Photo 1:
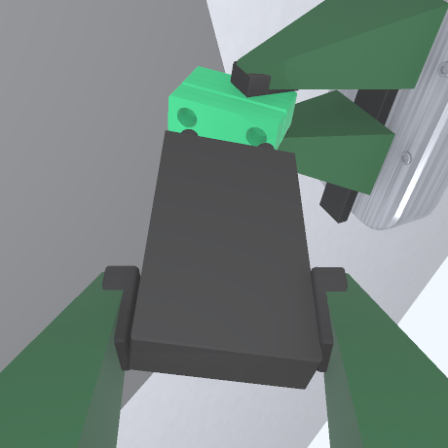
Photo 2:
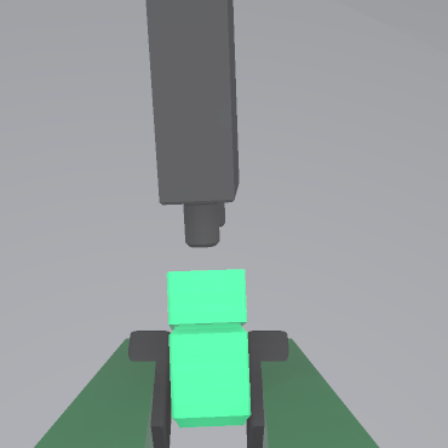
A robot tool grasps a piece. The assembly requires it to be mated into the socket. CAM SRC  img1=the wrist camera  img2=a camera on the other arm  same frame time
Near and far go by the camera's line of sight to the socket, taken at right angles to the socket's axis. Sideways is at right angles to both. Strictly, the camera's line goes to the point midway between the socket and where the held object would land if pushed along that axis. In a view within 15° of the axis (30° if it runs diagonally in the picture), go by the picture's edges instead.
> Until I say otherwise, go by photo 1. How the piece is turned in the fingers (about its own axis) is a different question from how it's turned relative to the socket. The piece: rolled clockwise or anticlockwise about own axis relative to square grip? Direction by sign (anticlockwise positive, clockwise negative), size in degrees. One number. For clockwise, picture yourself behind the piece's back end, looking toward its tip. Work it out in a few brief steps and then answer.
Across its tip, its midline runs from (180, 134) to (273, 151)
Square in the fingers, that would run from (179, 142) to (275, 143)
So it's rolled about 11° clockwise
Final answer: -11

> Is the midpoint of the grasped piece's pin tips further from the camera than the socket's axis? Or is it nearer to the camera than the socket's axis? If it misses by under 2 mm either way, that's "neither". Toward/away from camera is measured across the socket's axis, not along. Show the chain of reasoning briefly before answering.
Photo 1: tip at (227, 142), socket at (220, 127)
Photo 2: tip at (207, 235), socket at (204, 283)
Let g be the gap along the axis, d the offset away from photo 1's camera, and s the offset to the right in photo 1
s ≈ 4.1 mm
In photo 1 it looks 2.2 mm out along the axis: 0.57 g + 0.82 d - 0.02 s = 2.2
In photo 2 it looks 8.4 mm out along the axis: 0.99 g - 0.05 d + 0.11 s = 8.4
Solving: g = 7.9 mm, d = -2.7 mm
Final answer: nearer

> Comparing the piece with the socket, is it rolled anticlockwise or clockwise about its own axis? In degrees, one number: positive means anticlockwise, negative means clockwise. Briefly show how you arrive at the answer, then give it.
Across its tip, its midline runs from (180, 134) to (273, 151)
Matched to the socket, that would run from (179, 138) to (274, 147)
So it's rolled about 6° clockwise
Final answer: -6

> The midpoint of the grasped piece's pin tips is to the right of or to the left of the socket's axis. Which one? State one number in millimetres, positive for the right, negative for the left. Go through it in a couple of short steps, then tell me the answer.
Tip at (227, 142), socket at (220, 127)
Gap along the axis ≈ 7.8 mm
Pushed straight in, it lands at (236, 130)
Its miss has a component of 13.9 px to the right
Scale that way ≈ 3.37 px/mm
Offset = 13.9 / 3.37 = 4.1 mm
Final answer: 4.1

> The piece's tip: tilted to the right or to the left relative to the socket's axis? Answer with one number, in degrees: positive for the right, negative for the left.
-18

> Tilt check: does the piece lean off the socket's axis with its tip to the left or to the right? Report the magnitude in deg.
18° left

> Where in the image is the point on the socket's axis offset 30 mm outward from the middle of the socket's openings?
(181, 181)

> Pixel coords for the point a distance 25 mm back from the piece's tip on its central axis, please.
(226, 198)

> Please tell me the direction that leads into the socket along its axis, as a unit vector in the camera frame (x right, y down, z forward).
[0.33, -0.65, 0.69]

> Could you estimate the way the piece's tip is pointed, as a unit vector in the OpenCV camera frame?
[0.01, -0.72, 0.69]

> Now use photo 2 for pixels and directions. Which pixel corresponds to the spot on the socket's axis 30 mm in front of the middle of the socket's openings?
(198, 120)

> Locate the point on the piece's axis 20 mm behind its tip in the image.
(201, 114)

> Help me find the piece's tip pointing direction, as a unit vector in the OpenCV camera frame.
[0.04, 0.96, 0.28]

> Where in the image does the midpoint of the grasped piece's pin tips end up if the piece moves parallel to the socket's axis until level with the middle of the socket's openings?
(209, 280)
